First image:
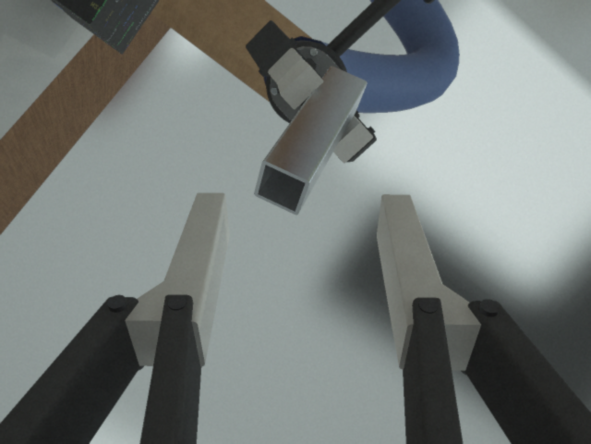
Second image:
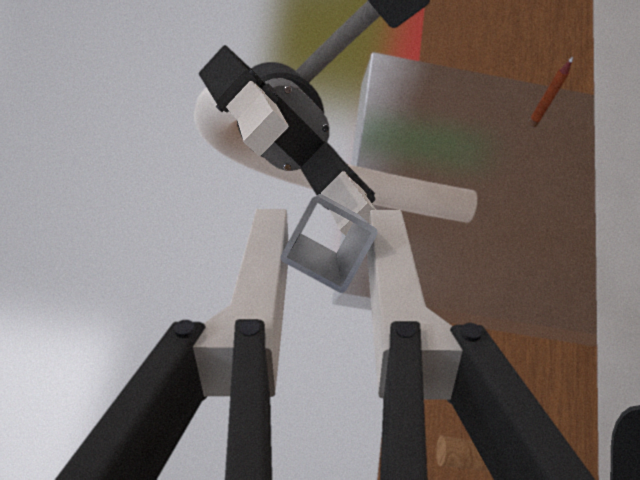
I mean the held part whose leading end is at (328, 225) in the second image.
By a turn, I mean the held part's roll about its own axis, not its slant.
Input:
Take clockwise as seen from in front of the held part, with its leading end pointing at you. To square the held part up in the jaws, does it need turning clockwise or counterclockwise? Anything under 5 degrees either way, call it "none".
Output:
clockwise
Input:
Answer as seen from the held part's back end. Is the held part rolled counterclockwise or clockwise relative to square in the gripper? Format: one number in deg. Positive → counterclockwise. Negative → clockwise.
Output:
-28.1
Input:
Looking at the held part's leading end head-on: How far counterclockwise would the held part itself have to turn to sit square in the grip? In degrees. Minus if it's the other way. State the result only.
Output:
-28.1
